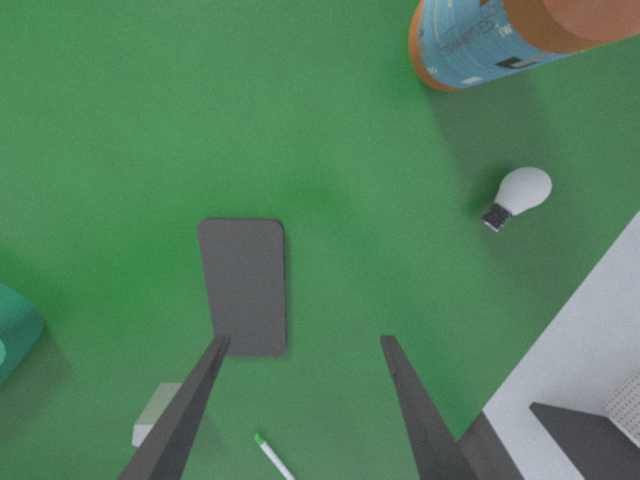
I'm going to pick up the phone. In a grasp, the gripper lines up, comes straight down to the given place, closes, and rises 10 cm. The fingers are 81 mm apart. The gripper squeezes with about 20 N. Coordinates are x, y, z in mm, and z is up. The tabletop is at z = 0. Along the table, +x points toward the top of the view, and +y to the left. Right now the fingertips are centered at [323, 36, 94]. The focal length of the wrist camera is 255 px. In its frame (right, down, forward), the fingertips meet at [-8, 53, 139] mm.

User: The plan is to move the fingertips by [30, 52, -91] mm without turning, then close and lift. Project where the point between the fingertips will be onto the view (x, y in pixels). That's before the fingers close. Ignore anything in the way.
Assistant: [245, 229]

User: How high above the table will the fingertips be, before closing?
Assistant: 3 mm

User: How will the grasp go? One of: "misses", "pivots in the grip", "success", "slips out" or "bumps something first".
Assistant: success
